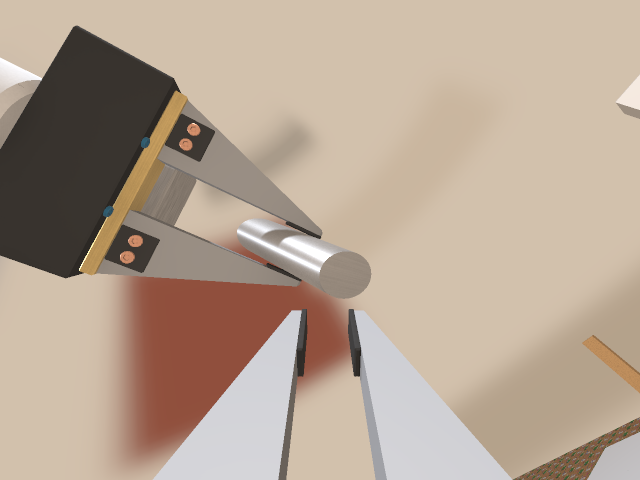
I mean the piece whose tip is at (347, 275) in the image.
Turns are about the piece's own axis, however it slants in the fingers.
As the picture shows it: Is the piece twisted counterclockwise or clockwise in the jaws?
counterclockwise
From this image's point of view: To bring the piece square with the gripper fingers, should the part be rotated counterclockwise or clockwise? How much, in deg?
clockwise, 5°
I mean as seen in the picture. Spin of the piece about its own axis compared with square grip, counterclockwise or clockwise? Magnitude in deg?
counterclockwise, 5°
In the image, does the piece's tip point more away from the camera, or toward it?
toward
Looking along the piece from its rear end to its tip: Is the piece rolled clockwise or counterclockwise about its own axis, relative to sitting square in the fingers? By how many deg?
clockwise, 5°
